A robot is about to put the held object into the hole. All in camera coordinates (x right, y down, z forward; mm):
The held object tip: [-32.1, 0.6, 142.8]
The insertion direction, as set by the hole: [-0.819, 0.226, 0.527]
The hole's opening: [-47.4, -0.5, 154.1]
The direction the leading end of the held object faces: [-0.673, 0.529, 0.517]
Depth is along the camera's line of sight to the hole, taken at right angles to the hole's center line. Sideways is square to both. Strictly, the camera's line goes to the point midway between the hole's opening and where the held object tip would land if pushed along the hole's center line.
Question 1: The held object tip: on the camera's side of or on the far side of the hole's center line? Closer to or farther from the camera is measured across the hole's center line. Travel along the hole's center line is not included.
camera's side

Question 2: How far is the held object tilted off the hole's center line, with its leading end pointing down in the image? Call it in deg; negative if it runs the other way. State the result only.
19.4

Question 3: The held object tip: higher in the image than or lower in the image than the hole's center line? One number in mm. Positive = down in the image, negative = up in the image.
4.9
